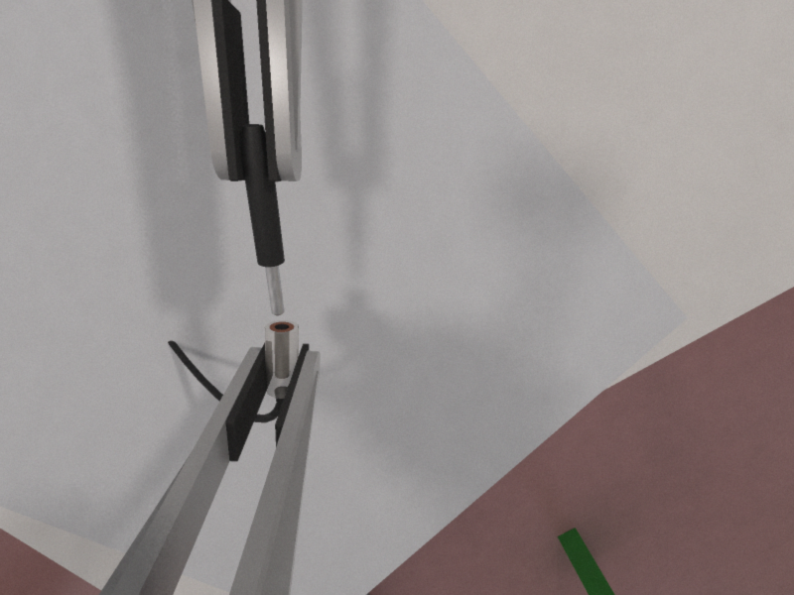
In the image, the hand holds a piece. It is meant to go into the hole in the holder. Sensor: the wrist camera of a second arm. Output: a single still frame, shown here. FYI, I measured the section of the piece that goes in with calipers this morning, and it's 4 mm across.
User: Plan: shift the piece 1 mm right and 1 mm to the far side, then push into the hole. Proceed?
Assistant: No. Tilt the piece's back end 5.9 deg right and 7.1 deg to the far side, pivoting on its tip. Then make that move, and slide it straight in.
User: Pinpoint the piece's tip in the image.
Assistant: (278, 313)
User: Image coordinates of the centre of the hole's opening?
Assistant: (281, 326)
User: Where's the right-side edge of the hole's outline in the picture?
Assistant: (289, 326)
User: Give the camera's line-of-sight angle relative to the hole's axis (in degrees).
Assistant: 64.8
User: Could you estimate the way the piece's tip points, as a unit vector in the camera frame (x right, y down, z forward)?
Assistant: [-0.02, 0.87, 0.50]
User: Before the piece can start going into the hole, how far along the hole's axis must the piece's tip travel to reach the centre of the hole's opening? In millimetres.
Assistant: 5 mm
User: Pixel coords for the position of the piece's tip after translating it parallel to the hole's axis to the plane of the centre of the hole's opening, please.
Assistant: (278, 328)
